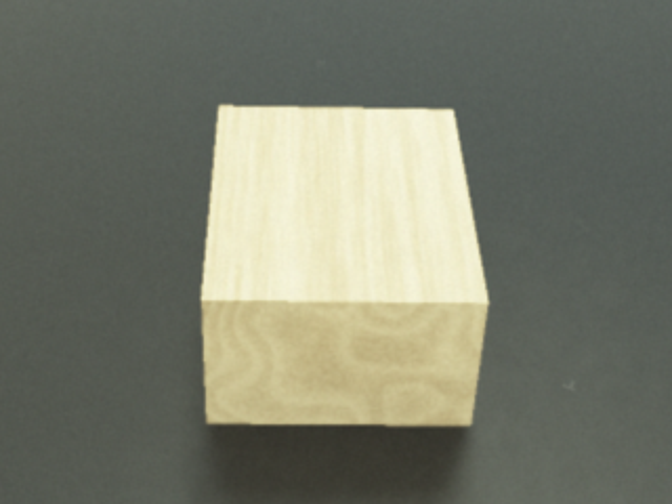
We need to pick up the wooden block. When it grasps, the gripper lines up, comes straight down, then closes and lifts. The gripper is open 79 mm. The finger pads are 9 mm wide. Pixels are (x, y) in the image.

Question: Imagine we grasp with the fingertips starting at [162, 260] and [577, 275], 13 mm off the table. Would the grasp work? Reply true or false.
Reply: true
